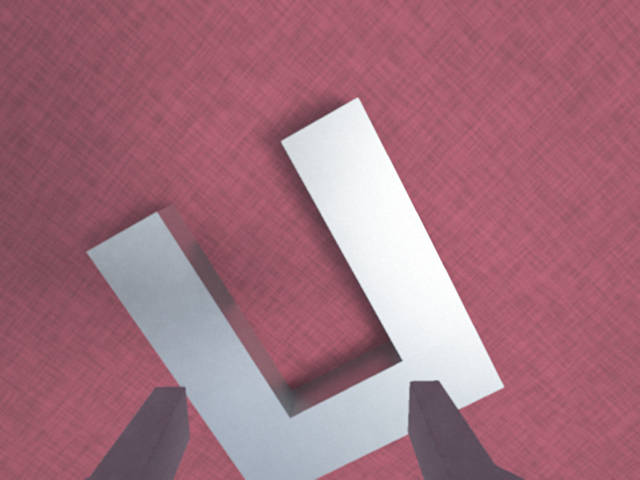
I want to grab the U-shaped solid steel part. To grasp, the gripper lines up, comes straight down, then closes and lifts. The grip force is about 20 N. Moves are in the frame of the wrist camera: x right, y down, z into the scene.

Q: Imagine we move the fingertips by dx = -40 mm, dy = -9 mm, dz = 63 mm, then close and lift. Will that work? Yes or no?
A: No

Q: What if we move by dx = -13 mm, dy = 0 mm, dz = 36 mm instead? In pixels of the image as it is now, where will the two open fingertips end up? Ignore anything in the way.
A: [180, 370] and [347, 366]

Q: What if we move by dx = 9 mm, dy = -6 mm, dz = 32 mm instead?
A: [247, 356] and [418, 352]

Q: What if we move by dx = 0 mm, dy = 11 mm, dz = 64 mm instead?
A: [236, 378] and [376, 374]
